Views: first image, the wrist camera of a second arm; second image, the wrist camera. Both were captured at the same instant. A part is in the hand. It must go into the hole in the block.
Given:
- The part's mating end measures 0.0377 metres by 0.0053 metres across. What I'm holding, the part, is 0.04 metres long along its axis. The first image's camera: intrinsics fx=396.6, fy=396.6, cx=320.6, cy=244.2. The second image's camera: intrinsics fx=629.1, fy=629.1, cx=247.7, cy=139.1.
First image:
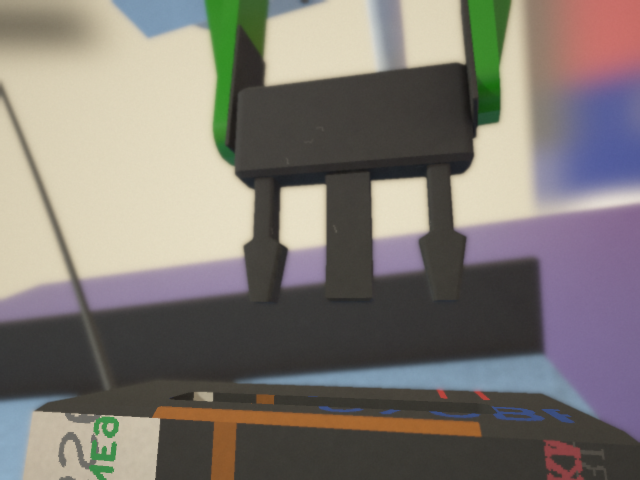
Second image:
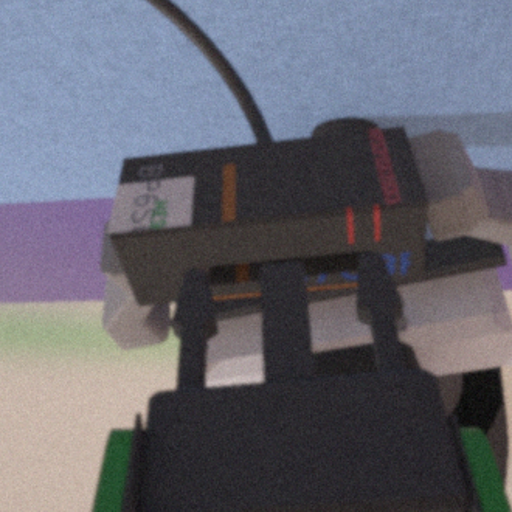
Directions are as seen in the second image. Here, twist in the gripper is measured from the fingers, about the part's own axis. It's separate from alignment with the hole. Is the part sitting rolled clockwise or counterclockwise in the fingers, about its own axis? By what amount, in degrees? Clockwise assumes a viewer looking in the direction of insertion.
8° counterclockwise
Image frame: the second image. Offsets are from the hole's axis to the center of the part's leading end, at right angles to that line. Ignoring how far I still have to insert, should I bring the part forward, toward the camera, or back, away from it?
I should bring it back.
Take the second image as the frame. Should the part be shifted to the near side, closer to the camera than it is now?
No
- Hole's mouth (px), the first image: (323, 401)
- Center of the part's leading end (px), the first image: (350, 302)
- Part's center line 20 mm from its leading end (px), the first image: (349, 187)
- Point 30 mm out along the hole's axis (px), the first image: (324, 169)
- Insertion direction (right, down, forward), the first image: [-0.01, 0.98, -0.21]
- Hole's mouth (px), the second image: (281, 269)
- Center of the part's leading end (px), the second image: (283, 270)
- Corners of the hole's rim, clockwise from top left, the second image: (185, 268), (375, 249), (376, 269), (191, 287)
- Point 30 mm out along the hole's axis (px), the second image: (290, 410)
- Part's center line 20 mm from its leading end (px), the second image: (290, 377)
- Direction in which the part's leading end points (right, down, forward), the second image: [-0.01, -0.64, 0.77]
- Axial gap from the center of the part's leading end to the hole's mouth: 13.0 mm
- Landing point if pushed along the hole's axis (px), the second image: (279, 216)
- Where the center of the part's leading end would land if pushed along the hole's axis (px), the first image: (351, 384)
